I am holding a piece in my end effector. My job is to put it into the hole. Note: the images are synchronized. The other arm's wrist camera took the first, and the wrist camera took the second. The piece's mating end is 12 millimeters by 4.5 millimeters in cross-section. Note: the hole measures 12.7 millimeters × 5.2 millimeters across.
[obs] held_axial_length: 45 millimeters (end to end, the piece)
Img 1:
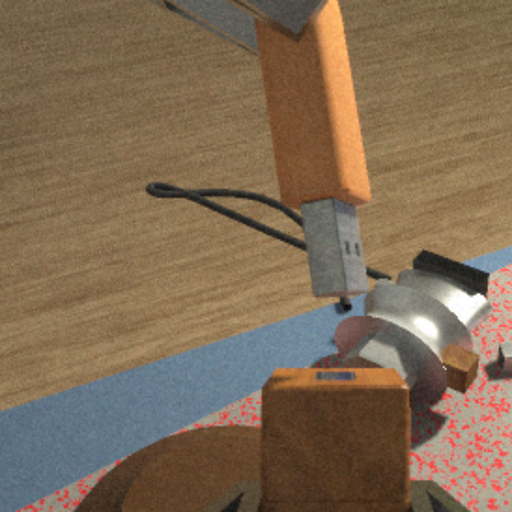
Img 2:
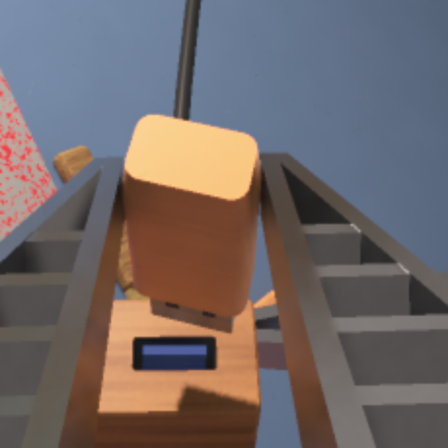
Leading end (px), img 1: (342, 295)
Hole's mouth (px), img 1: (335, 375)
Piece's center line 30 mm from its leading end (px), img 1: (308, 72)
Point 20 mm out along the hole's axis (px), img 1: (335, 222)
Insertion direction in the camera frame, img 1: [0.00, 0.99, -0.12]
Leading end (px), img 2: (194, 309)
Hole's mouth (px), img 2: (174, 353)
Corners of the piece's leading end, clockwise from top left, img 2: (158, 284), (238, 303), (231, 335), (150, 314)
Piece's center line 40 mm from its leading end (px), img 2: (191, 175)
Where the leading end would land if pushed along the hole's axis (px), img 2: (192, 346)
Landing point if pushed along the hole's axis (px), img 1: (342, 377)

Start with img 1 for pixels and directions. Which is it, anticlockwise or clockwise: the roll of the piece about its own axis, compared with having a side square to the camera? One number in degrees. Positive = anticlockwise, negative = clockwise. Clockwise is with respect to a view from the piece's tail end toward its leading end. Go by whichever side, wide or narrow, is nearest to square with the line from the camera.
-14

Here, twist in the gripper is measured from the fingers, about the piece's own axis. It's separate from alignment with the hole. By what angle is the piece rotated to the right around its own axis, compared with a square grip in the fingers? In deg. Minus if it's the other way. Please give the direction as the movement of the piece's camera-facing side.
-15

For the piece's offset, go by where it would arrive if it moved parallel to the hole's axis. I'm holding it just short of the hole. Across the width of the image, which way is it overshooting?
To the right.

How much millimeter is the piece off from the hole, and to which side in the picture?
1 mm to the right

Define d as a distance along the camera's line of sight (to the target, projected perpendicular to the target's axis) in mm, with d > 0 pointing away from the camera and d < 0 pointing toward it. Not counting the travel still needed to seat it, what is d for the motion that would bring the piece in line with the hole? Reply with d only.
3

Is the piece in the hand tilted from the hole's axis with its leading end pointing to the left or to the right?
Right

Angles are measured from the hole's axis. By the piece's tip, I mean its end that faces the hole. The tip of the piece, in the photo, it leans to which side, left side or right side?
right

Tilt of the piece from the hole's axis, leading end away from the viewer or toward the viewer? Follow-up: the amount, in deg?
Toward, 3°

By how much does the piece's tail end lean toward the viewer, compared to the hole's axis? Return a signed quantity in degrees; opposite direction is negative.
-3

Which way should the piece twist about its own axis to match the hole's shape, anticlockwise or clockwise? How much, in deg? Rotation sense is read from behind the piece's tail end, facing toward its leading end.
Anticlockwise, 15°

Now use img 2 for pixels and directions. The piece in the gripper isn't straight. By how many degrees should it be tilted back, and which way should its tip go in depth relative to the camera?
9°, tip toward the camera
